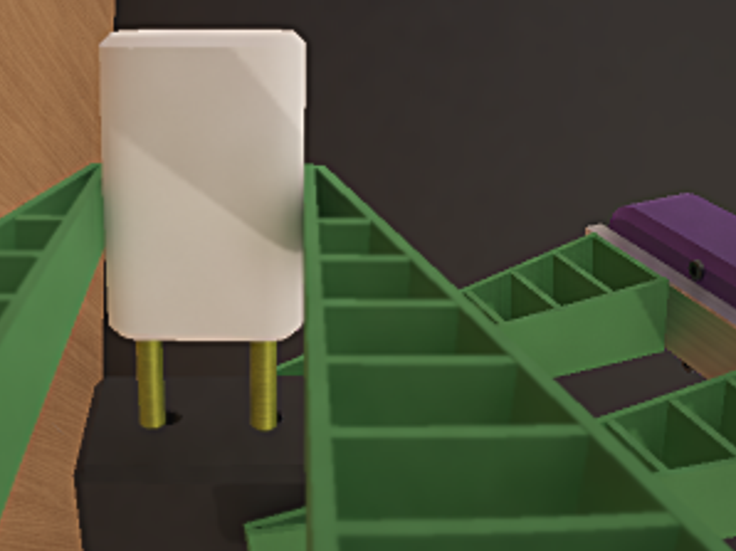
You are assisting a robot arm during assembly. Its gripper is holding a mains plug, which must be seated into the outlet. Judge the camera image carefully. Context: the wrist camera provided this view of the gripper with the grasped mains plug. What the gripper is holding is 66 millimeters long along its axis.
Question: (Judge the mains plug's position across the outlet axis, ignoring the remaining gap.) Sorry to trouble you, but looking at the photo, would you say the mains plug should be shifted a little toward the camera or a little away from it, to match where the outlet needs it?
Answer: away
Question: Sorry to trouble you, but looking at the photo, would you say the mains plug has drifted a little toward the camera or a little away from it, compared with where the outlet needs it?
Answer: toward
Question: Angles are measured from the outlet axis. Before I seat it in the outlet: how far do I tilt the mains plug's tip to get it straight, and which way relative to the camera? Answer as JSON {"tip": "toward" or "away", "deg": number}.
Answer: {"tip": "away", "deg": 6}
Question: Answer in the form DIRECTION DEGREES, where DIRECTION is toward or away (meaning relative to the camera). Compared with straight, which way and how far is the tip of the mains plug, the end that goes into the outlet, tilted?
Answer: toward 6
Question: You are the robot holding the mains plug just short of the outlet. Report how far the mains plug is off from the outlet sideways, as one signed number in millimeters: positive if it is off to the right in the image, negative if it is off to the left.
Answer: -1.7 mm
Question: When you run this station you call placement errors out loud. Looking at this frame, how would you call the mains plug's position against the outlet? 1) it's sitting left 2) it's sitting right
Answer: 1
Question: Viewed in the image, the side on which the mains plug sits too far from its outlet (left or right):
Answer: Left
